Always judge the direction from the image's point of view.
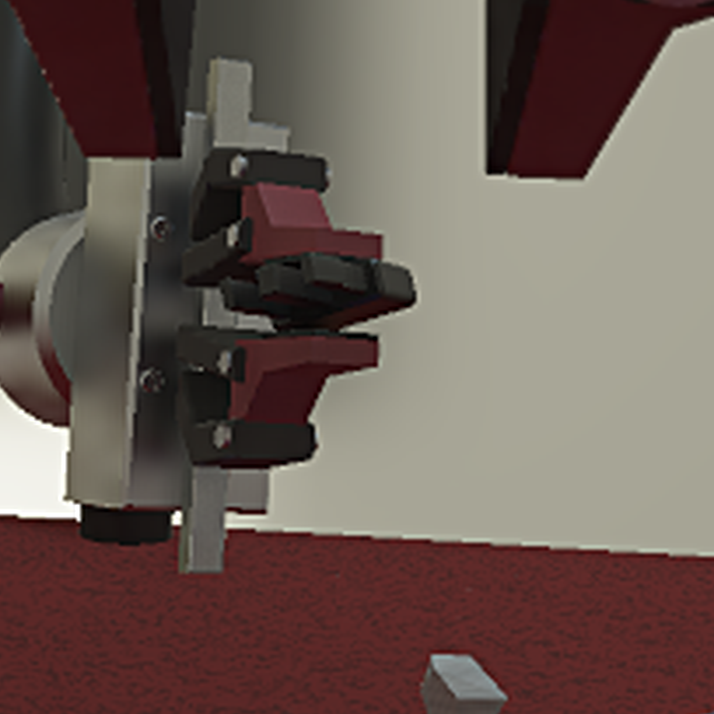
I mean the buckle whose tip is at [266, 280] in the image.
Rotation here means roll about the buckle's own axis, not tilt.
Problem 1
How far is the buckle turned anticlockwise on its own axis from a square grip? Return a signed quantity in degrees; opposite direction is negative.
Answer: 17

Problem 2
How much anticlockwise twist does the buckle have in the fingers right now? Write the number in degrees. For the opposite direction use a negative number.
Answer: 17
